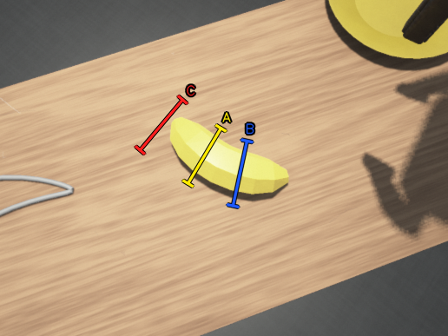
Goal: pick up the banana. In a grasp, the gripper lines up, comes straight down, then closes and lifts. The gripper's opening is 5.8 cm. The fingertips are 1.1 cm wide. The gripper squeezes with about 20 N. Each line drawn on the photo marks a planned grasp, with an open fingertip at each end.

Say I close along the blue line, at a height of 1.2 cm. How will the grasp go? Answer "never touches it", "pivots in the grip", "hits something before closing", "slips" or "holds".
holds
